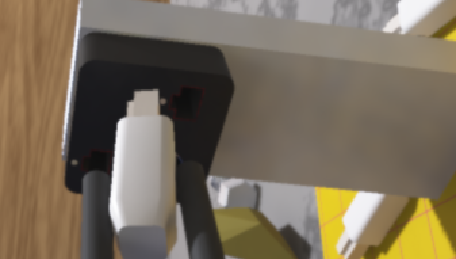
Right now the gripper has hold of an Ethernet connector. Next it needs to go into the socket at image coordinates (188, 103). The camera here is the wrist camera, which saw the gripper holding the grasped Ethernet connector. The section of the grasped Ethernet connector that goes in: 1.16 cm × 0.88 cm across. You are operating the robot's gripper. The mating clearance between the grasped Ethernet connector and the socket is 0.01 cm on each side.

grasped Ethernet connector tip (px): (147, 107)
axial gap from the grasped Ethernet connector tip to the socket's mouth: 16.3 mm
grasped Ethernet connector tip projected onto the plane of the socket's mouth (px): (144, 78)
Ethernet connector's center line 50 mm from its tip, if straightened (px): (164, 233)
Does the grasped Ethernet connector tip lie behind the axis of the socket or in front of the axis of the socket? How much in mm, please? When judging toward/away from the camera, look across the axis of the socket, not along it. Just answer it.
in front, 12.4 mm
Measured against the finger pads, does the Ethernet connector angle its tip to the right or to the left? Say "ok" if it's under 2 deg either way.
right
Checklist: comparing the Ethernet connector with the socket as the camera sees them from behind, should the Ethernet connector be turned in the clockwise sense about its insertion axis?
Yes
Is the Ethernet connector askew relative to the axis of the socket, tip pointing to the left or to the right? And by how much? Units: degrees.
right, 5.6 deg
